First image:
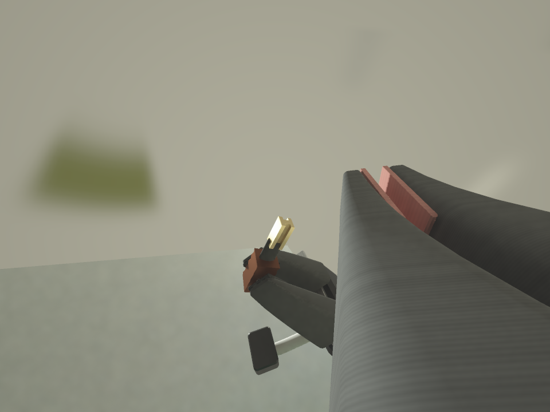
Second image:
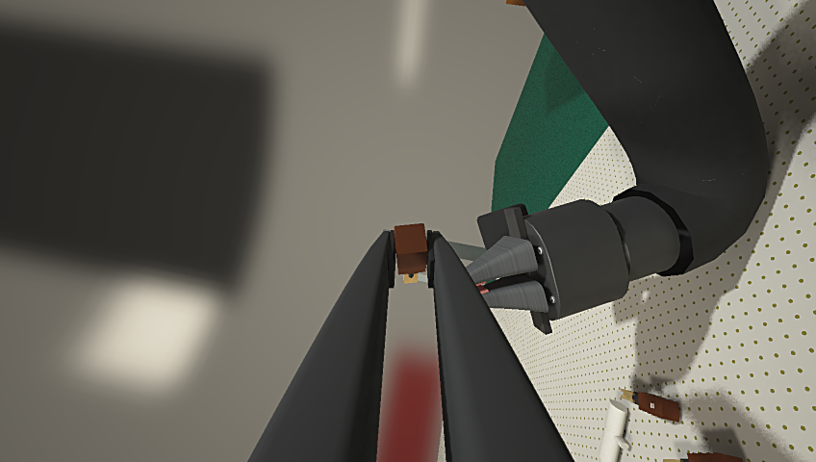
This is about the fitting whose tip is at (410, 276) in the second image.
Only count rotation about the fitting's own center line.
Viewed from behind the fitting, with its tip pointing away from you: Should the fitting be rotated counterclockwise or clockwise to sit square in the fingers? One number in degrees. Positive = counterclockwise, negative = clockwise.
-6
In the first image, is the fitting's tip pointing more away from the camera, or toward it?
Toward
